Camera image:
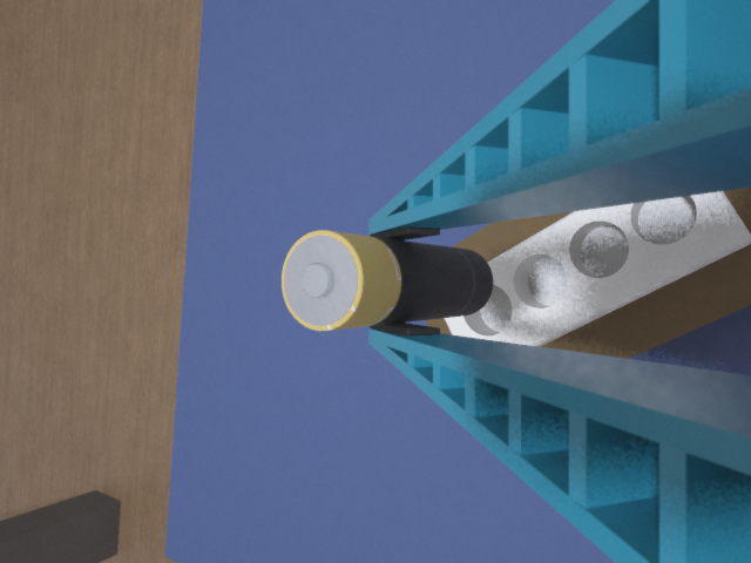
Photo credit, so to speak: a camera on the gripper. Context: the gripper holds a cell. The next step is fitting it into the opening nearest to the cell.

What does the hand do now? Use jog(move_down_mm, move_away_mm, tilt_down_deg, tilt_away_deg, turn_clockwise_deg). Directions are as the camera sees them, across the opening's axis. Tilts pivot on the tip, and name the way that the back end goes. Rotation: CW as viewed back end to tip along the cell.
jog(-0.4, -0.5, 0, 0, 0)
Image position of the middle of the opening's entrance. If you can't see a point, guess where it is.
(540, 281)
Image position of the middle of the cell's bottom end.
(461, 282)
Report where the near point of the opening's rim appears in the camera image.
(567, 281)
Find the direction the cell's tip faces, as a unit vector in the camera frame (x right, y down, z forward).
[0.52, 0.01, 0.86]
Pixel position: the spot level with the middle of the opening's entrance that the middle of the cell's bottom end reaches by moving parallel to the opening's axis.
(538, 282)
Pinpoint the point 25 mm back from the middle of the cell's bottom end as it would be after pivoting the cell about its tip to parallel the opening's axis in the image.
(420, 282)
